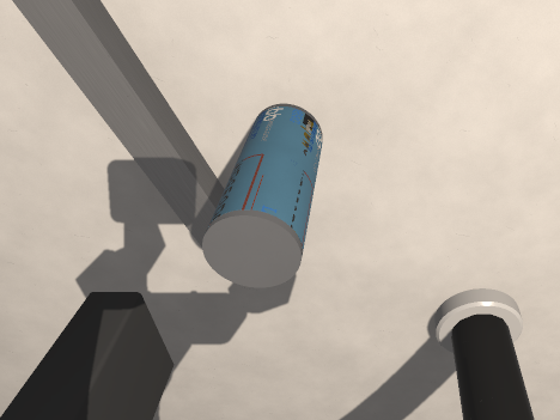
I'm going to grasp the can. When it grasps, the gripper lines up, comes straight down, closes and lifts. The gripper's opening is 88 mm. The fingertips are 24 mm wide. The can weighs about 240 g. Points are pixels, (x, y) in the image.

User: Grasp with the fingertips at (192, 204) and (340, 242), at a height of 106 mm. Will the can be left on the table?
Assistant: No.
